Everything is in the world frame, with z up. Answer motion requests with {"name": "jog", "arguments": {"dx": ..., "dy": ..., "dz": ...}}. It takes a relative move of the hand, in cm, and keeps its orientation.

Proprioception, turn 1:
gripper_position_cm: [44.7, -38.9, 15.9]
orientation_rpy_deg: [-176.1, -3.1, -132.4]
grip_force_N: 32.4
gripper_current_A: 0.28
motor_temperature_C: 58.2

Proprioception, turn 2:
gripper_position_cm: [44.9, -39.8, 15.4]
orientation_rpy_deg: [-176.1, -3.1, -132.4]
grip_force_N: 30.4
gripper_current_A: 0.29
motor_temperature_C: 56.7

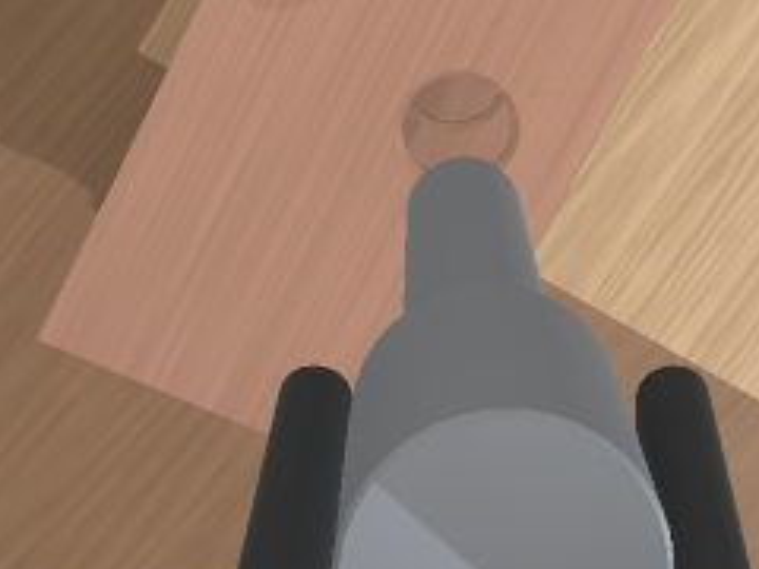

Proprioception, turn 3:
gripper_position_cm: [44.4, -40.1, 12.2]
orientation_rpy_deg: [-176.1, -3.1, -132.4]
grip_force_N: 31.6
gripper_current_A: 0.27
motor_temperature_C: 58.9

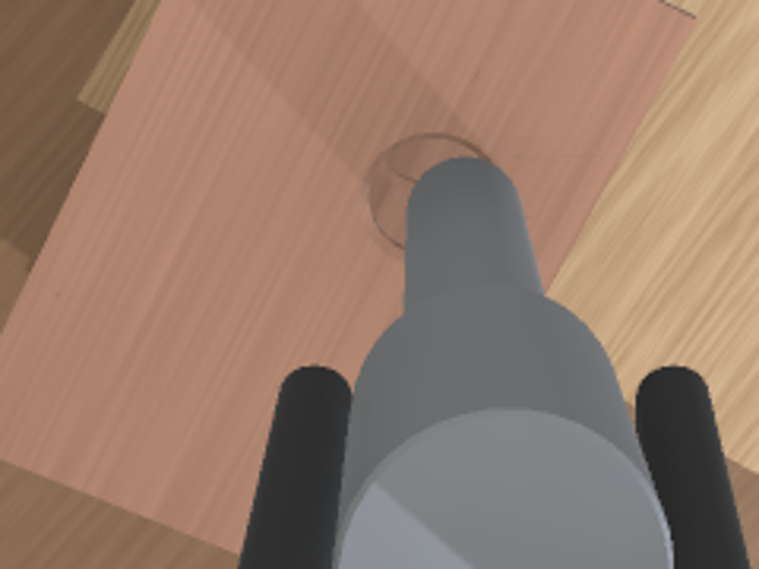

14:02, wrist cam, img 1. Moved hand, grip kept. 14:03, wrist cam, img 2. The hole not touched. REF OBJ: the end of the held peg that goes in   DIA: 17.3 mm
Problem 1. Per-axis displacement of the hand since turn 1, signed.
[-0.3, -1.2, -3.7]
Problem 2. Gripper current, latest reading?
0.27 A
